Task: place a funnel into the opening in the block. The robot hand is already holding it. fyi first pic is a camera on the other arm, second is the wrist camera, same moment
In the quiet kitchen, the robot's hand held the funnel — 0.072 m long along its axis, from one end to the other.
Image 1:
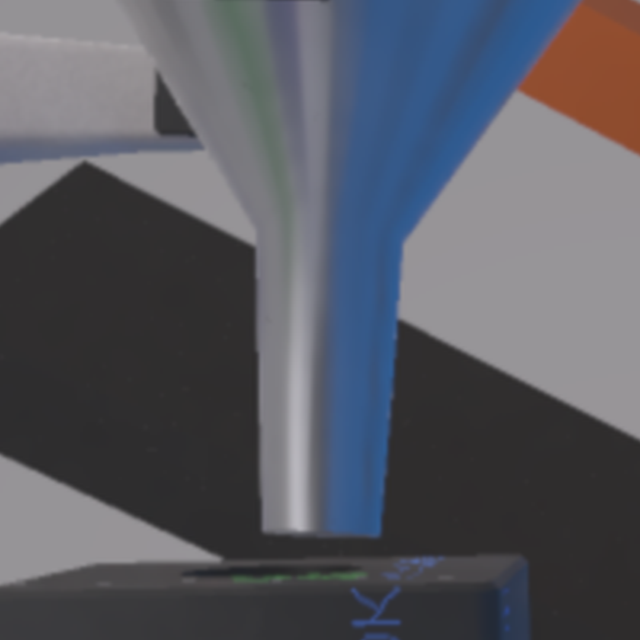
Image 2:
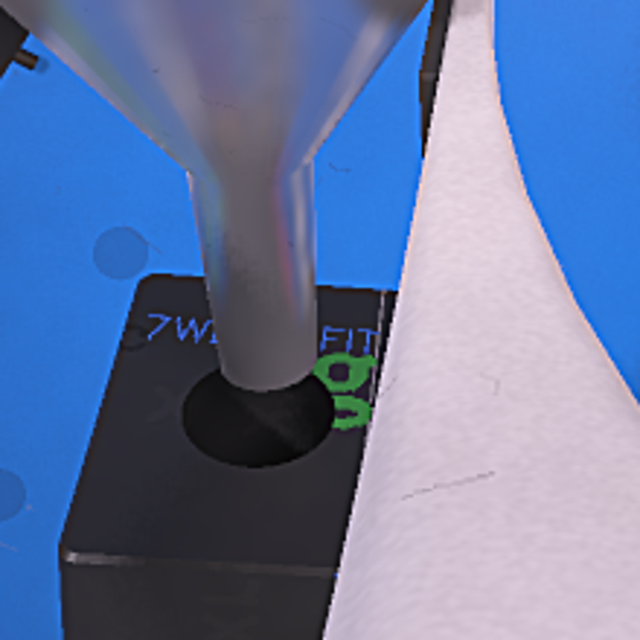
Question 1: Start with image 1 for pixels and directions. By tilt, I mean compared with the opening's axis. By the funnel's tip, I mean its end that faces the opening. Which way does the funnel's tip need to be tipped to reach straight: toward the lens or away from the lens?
Away from the lens, by 5°.

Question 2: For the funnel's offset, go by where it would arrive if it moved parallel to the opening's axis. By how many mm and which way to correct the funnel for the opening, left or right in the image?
4.3 mm left

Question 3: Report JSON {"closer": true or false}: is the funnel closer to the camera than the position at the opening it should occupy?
{"closer": true}

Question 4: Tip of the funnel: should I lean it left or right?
Right.

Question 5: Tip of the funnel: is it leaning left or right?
Left.

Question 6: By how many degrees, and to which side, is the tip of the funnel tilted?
5° to the left
